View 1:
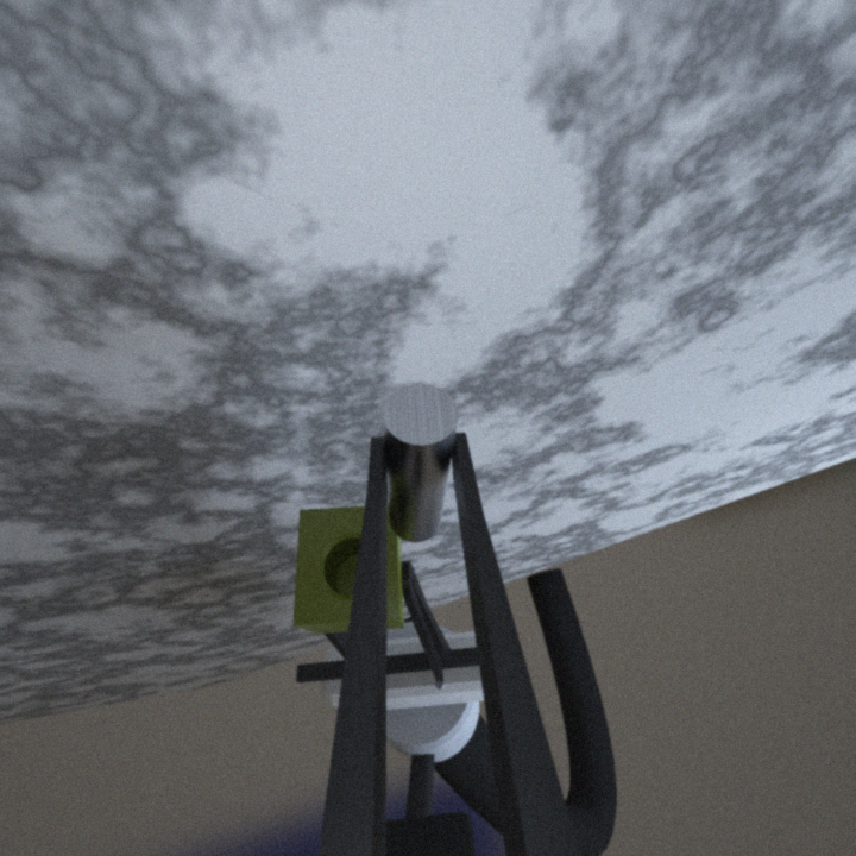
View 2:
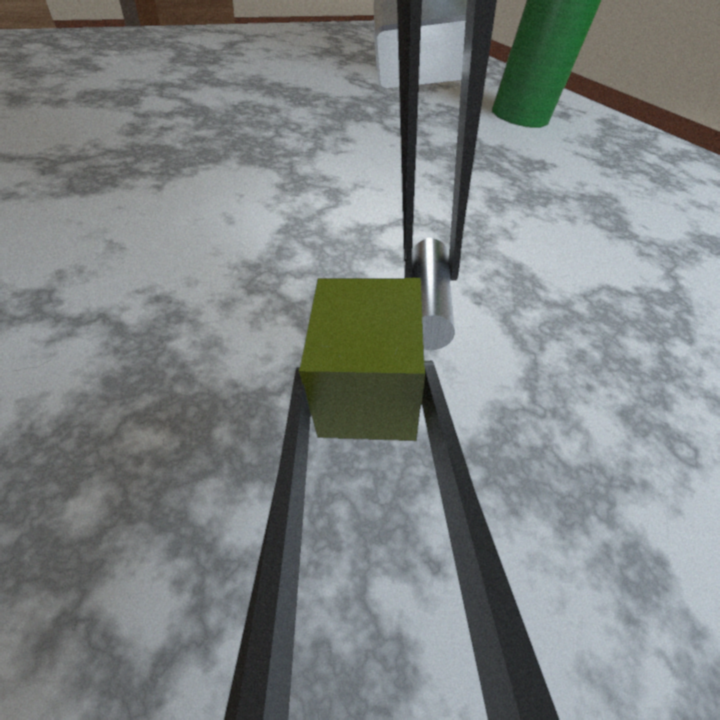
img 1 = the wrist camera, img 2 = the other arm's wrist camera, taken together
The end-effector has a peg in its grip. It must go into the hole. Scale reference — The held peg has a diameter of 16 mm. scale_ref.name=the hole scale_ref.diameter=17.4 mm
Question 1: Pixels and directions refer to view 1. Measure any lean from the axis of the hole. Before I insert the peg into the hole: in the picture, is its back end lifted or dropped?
Lifted
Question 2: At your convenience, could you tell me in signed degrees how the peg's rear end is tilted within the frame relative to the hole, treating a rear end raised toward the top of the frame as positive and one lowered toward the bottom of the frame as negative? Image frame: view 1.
+7°
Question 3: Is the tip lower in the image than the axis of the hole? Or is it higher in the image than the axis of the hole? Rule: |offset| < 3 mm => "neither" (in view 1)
higher
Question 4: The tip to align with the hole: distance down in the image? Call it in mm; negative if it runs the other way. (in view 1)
+14
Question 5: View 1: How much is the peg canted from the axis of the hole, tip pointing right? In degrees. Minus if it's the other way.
-2
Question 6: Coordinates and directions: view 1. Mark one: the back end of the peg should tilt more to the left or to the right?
left
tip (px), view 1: (415, 517)
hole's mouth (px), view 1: (351, 565)
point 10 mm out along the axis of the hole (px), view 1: (347, 558)
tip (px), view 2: (431, 333)
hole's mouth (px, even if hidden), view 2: (374, 315)
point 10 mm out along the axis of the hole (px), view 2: (375, 294)
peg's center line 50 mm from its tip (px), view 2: (429, 260)
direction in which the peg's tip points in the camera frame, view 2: [-0.11, 0.69, -0.71]
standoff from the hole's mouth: 4 mm
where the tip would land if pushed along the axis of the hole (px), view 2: (432, 341)
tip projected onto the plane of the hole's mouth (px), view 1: (415, 521)
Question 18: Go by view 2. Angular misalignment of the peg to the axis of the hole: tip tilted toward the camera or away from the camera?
toward
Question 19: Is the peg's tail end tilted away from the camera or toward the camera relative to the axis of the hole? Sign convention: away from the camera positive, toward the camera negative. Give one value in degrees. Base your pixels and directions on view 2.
+7
